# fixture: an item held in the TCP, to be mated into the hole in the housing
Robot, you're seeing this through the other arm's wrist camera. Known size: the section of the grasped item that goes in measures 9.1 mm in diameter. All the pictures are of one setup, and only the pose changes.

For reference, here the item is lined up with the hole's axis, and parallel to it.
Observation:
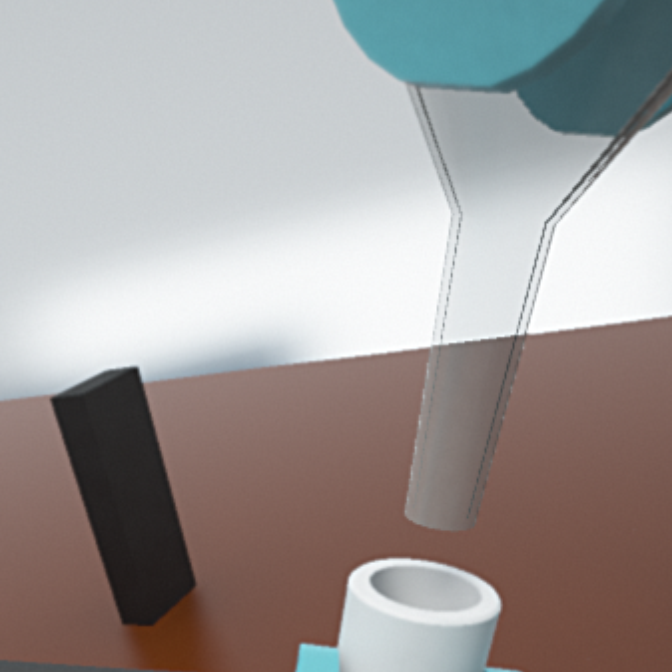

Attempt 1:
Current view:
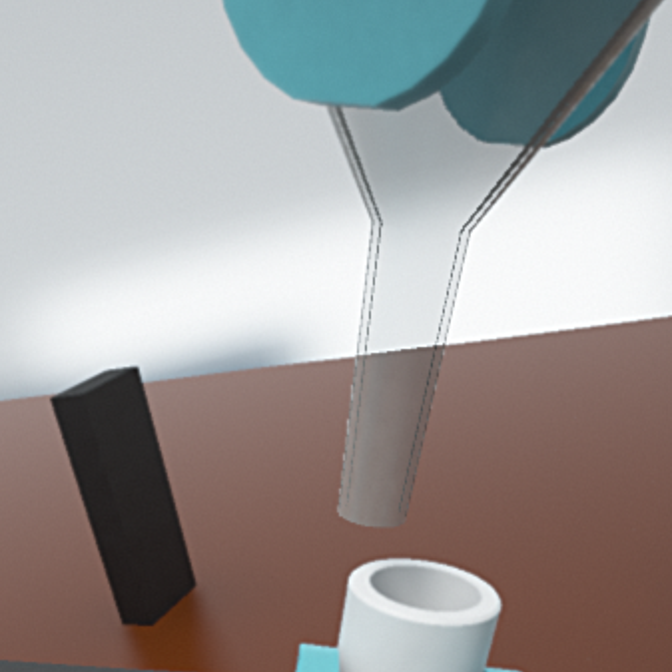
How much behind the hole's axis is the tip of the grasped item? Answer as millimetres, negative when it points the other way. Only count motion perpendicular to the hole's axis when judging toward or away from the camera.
1.8

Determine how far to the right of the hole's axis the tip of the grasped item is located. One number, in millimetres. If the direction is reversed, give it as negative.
-7.1

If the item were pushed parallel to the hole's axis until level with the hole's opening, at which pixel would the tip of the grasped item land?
[362, 570]

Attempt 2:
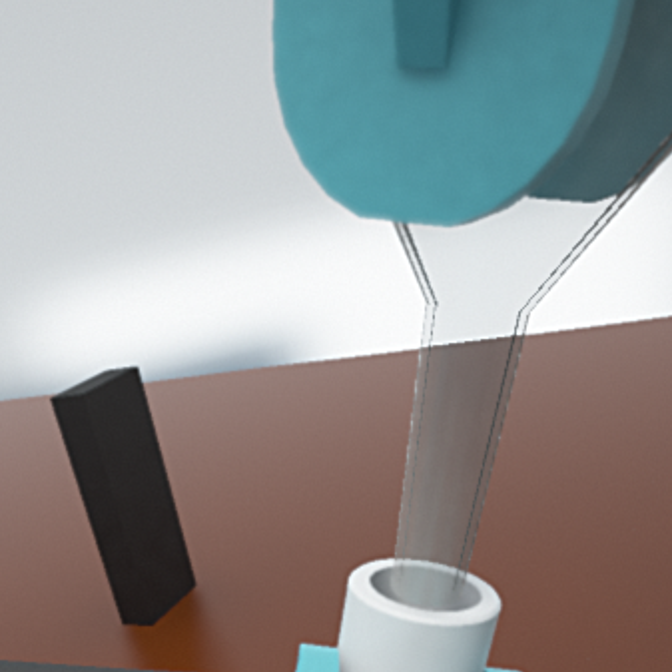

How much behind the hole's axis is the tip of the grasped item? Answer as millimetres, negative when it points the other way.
-3.5

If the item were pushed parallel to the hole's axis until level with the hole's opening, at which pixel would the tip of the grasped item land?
[424, 600]

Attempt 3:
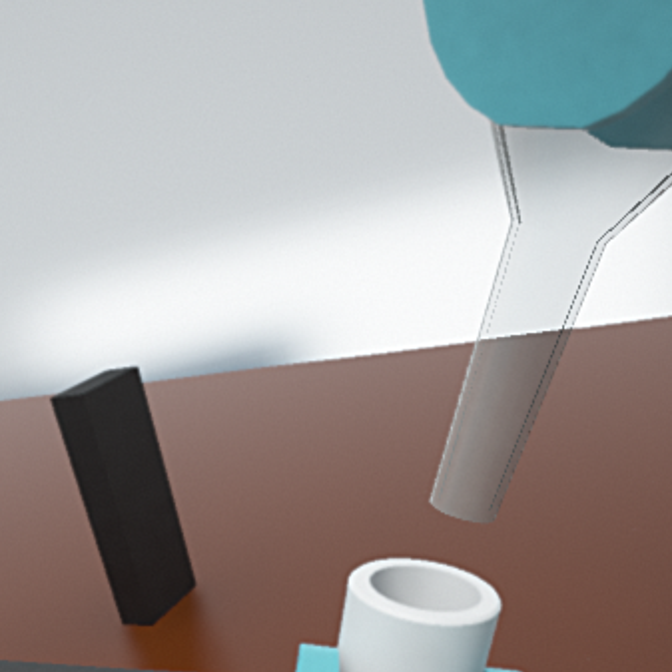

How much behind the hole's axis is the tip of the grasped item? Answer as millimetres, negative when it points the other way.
6.0

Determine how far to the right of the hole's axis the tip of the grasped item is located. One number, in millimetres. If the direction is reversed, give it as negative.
2.1

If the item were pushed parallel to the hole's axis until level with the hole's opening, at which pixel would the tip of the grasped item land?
[448, 571]

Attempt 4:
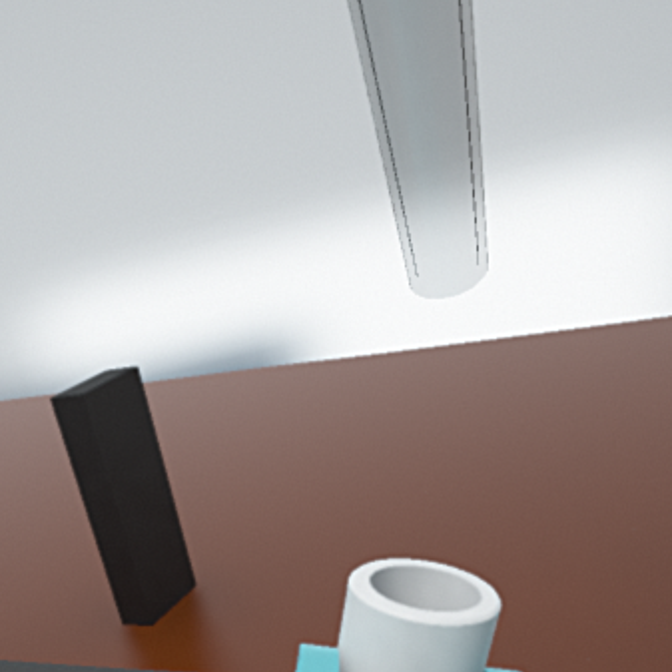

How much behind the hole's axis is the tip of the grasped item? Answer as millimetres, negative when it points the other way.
1.5

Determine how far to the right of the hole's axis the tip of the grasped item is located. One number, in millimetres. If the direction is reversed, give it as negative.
-3.9

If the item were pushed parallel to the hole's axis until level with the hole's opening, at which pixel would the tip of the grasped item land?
[391, 576]

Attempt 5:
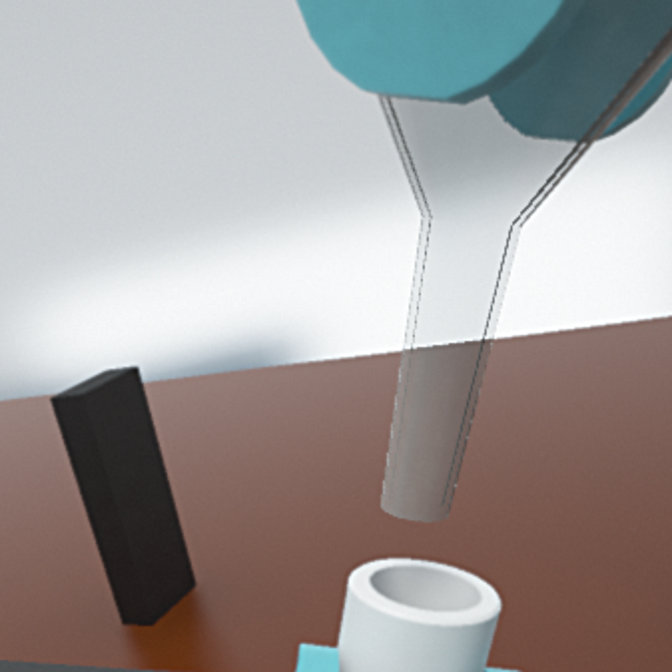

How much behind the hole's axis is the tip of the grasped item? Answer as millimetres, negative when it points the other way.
3.1

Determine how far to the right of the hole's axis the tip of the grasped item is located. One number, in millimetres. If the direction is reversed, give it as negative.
-2.8

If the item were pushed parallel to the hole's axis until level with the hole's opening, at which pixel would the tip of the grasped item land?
[402, 572]

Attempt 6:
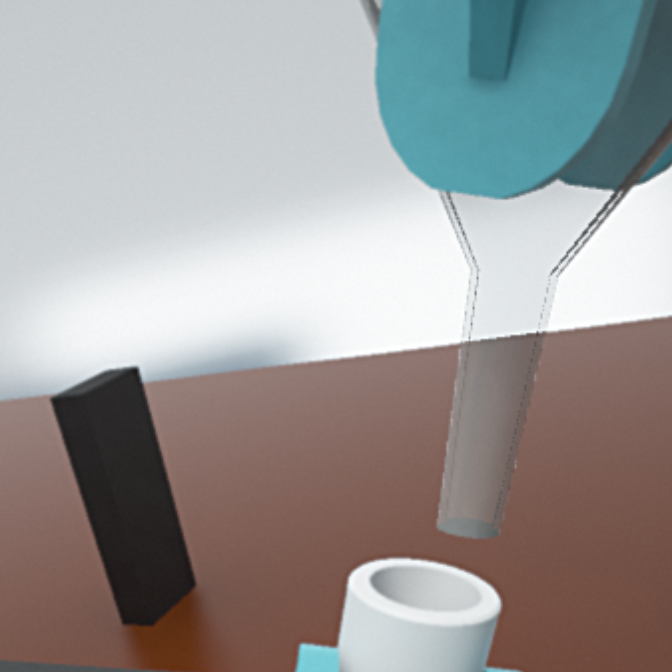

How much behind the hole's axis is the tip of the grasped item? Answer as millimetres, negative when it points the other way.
13.4

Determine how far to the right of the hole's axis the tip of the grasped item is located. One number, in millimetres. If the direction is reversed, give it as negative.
3.3

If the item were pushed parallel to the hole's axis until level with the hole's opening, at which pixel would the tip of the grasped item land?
[463, 551]

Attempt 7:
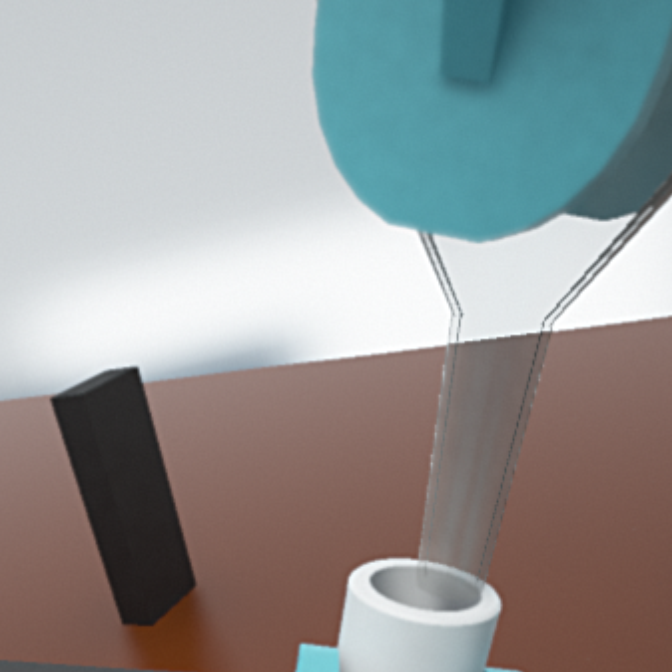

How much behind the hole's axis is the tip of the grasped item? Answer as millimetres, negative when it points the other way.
1.1

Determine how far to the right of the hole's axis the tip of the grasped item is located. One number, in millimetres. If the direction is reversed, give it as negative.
2.5

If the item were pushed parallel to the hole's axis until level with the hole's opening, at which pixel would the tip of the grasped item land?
[448, 588]
